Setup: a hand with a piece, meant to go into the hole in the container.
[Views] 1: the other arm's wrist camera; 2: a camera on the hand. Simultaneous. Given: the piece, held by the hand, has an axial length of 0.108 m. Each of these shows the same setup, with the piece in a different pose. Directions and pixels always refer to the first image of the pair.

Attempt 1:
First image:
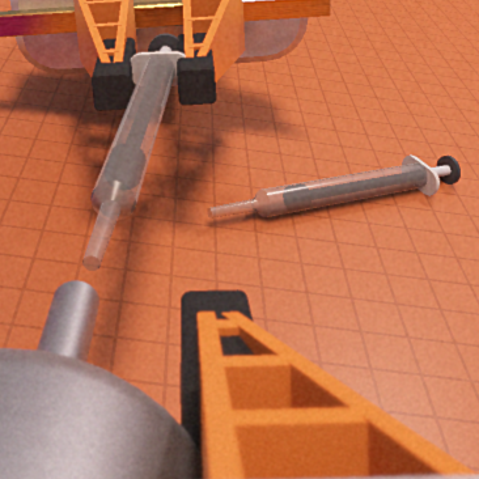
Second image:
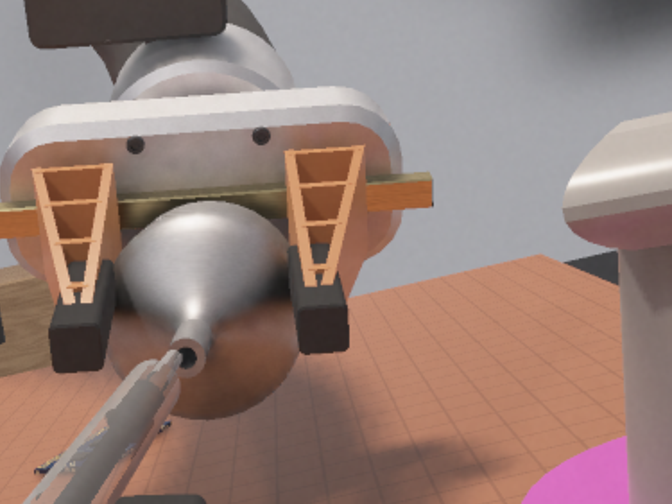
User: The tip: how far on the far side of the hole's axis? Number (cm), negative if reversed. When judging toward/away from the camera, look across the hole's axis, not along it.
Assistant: -0.22
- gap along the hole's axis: 0.75 cm

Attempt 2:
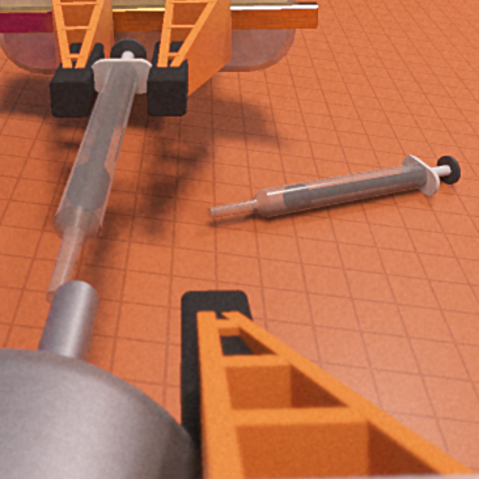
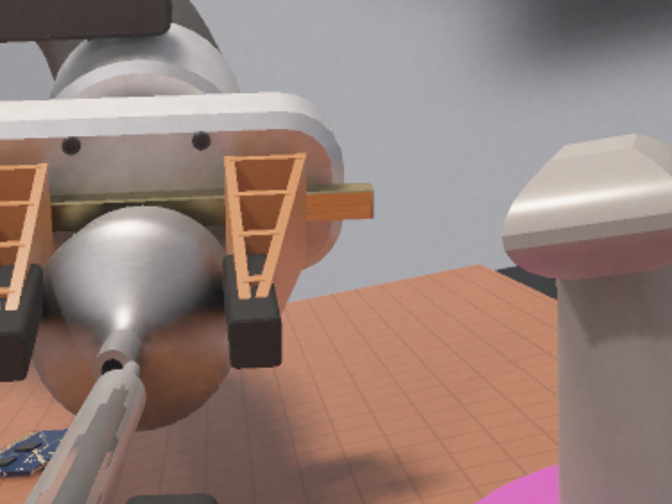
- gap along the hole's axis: 0.04 cm
